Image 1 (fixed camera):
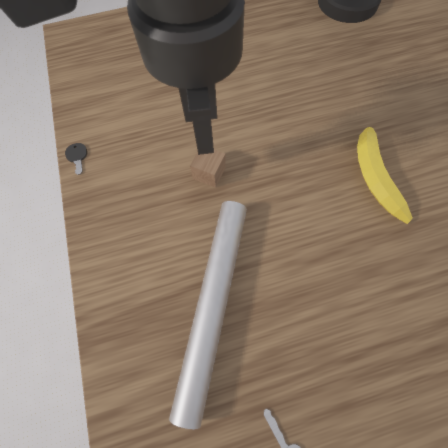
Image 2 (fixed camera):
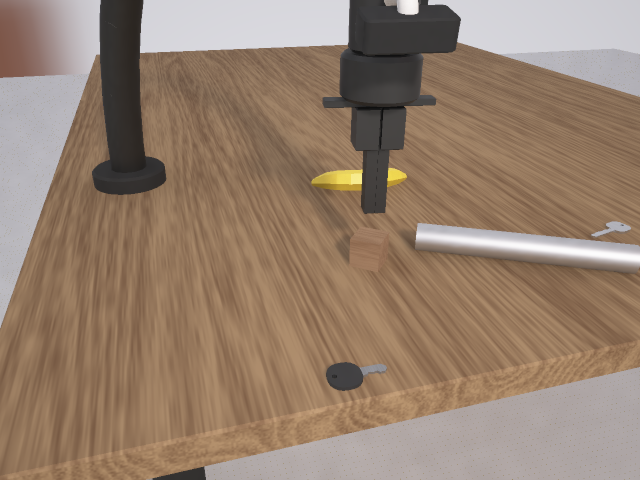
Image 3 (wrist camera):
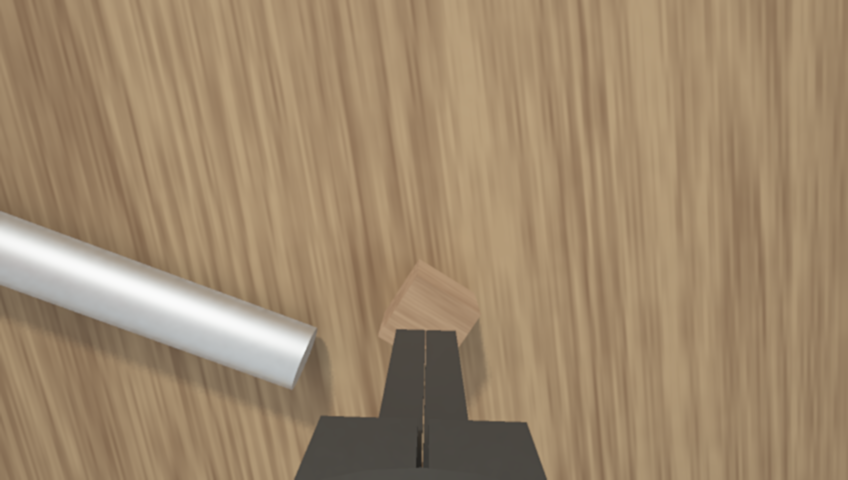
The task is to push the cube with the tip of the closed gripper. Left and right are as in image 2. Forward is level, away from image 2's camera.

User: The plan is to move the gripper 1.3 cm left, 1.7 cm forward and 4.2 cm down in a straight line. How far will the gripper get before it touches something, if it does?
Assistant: About 3.1 cm
